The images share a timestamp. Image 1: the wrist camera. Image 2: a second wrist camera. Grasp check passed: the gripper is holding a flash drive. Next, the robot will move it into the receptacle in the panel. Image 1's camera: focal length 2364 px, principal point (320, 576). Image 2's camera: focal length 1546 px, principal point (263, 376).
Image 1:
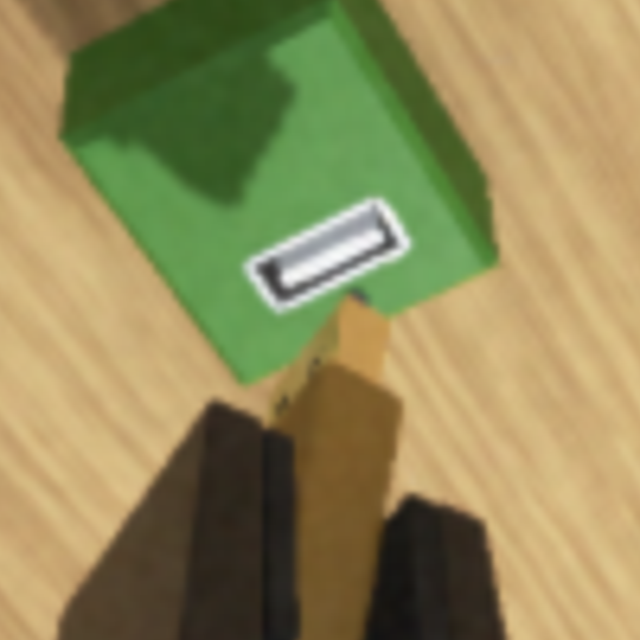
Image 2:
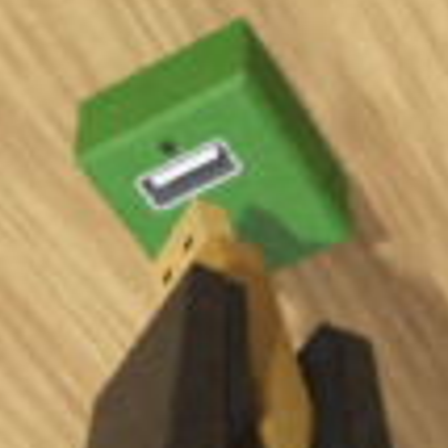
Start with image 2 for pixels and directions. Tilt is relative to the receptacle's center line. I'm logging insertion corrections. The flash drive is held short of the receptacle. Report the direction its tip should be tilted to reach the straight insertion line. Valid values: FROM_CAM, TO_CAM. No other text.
TO_CAM
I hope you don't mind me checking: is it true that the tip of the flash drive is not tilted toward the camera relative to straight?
Yes
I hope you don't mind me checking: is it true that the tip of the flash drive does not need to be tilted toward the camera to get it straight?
No
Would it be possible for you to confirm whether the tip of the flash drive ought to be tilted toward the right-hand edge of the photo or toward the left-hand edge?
It ought to be tilted toward the right-hand edge.
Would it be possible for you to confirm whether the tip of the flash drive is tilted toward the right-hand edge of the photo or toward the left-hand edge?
It is tilted toward the left-hand edge.
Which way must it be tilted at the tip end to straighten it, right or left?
right
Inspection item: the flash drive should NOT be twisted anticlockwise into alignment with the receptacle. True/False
True
